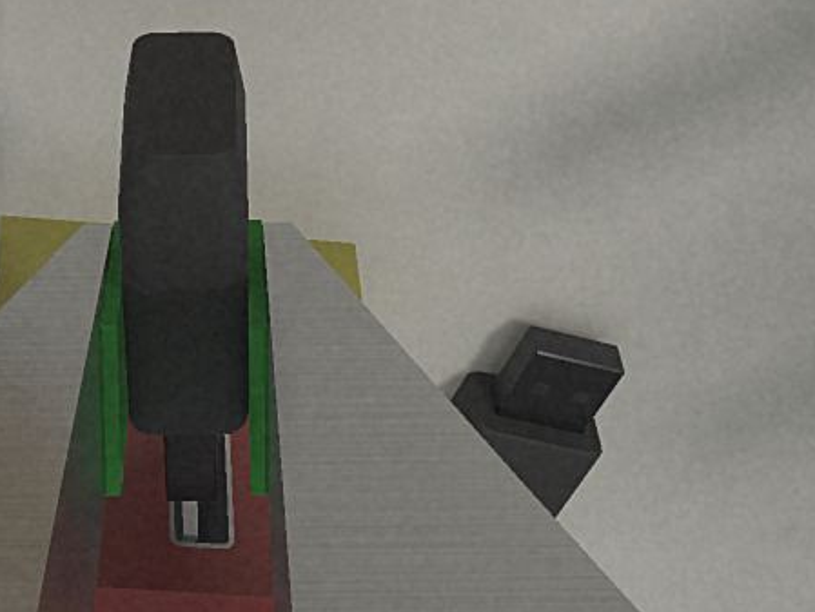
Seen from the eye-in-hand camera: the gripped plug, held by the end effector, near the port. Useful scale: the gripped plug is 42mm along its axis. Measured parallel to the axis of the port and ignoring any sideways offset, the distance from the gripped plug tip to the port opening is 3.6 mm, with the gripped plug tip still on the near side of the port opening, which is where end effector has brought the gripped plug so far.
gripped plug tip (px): [192, 448]
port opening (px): [200, 485]
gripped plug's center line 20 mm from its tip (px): [187, 293]
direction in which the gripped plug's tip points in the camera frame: [0.01, 0.82, 0.57]
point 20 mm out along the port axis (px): [231, 335]
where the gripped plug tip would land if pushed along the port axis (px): [186, 474]
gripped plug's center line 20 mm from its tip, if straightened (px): [222, 294]
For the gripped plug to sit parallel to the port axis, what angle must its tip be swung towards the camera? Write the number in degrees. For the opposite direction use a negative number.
1
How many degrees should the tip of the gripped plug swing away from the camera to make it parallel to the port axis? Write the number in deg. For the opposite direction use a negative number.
-1
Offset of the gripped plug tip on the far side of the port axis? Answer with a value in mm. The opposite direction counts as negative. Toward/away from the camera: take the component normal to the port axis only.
1.0
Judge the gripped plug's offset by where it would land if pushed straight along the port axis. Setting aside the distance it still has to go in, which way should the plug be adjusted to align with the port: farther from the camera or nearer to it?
Nearer
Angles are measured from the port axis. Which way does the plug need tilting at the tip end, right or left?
Left
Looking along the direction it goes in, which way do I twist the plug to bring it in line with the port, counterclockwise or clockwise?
Twist it 2° counterclockwise.
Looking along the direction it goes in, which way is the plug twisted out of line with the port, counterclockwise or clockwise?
It's twisted 2° clockwise out of line.
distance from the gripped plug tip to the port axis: 1.7 mm
